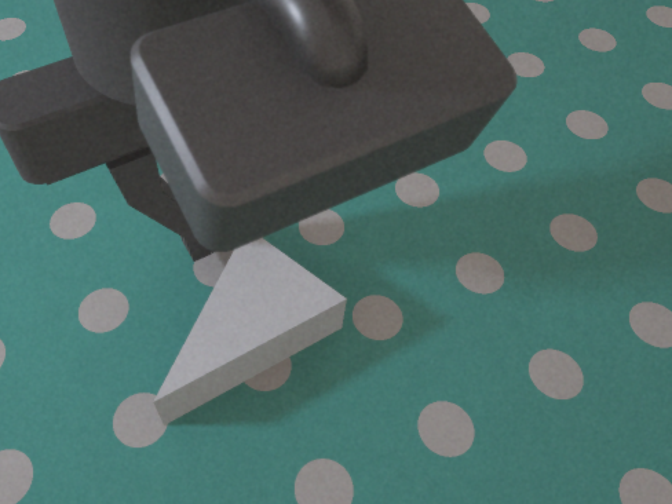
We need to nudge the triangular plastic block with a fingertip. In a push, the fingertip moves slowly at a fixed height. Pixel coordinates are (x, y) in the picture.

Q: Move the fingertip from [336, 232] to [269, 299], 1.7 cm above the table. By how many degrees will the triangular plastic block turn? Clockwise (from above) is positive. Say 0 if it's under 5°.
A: 0
